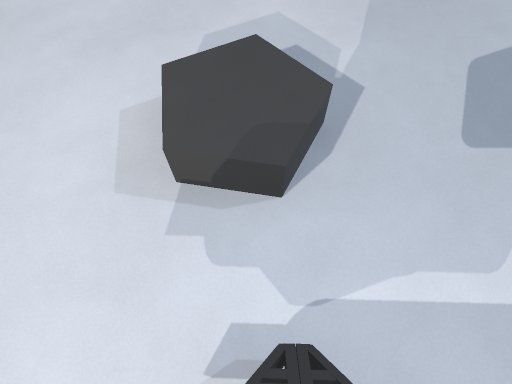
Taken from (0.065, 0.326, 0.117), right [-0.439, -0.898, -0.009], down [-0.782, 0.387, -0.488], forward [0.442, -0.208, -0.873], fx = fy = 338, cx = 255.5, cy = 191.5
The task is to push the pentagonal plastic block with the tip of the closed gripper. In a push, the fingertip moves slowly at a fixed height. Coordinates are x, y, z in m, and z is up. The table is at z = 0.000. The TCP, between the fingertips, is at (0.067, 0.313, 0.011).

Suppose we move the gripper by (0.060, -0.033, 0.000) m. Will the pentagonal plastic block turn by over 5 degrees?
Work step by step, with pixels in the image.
The push goes from (295, 351) to (293, 154).
In the image, it goes mostly up.
The center of mass is at (241, 114).
The push's line passes right of the center of mass.
Pushing up, right of the center of mass, turns it counterclockwise.
Answer: Yes.
